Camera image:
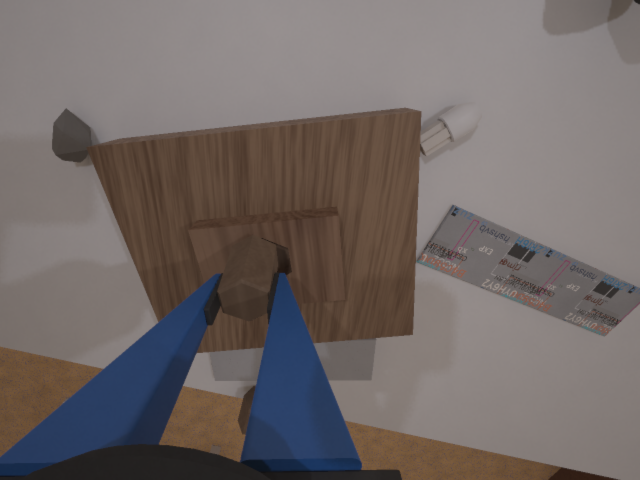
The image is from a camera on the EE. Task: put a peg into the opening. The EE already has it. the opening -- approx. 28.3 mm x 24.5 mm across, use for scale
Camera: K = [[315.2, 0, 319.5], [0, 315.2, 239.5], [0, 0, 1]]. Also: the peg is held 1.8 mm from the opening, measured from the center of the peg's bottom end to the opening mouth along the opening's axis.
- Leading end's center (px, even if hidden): (256, 254)
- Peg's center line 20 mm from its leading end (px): (250, 280)
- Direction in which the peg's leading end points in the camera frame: [-0.04, -0.56, 0.83]
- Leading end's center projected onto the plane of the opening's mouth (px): (256, 252)

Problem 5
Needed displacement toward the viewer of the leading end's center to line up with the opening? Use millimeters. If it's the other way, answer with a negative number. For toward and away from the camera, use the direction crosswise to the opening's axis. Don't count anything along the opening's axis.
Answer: -4

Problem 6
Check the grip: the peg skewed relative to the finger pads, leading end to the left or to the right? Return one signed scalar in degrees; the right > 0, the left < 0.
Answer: -1

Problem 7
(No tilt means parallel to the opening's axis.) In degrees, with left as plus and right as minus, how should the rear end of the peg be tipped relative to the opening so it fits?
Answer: +4°

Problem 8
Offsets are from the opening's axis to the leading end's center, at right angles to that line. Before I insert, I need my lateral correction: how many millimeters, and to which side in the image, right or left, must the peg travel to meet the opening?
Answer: 6 mm, right

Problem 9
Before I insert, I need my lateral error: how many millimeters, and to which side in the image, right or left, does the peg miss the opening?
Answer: 6 mm, left

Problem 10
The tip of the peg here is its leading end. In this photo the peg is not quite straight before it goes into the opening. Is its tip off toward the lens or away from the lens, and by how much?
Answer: Toward the lens, 7°

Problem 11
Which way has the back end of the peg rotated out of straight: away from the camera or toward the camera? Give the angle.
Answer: Away from the camera, 7°

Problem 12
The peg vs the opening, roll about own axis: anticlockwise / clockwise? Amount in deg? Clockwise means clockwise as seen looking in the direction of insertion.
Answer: 5° clockwise
